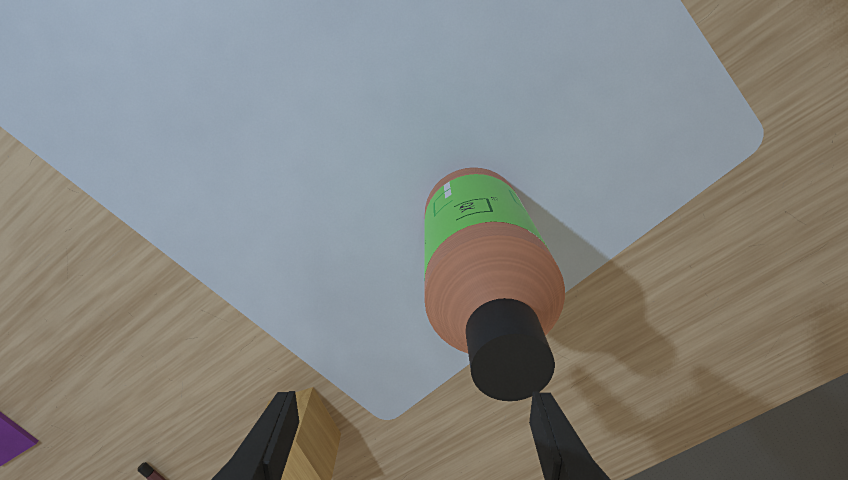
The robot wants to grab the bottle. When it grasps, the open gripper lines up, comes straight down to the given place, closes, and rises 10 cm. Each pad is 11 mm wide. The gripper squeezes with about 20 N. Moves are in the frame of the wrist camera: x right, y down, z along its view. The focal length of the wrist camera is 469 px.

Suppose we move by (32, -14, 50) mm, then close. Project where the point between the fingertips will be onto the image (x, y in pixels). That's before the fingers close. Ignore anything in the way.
(502, 321)

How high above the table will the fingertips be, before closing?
125 mm

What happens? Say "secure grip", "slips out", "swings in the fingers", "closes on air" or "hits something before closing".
secure grip
